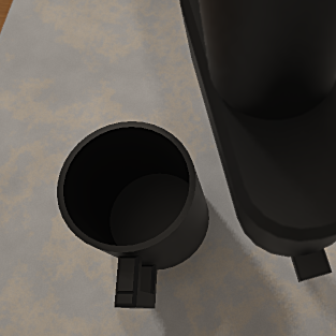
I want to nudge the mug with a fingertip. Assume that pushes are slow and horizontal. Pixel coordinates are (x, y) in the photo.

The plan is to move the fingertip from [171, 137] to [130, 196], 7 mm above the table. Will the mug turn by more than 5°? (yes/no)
yes
